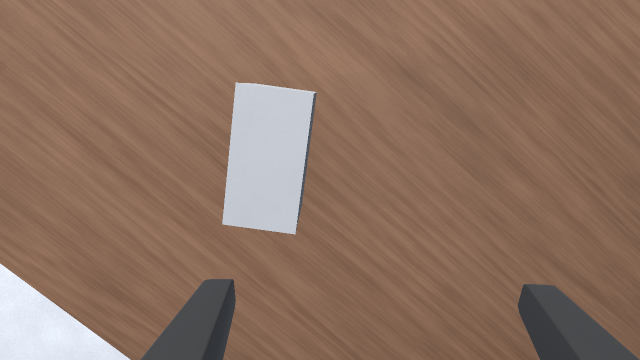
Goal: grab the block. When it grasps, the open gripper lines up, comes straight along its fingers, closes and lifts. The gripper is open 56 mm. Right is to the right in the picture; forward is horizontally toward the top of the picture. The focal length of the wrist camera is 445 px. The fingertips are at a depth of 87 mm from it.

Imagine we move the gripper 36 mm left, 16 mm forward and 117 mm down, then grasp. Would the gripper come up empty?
No.

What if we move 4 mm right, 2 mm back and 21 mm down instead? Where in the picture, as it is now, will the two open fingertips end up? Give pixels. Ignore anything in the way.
[268, 259] and [499, 263]

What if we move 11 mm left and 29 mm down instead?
[216, 240] and [431, 243]

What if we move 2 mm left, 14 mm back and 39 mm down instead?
[258, 272] and [452, 276]

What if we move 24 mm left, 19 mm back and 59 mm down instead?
[201, 264] and [368, 267]

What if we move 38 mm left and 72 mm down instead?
[170, 199] and [327, 201]

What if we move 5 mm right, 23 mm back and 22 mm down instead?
[275, 336] and [495, 340]
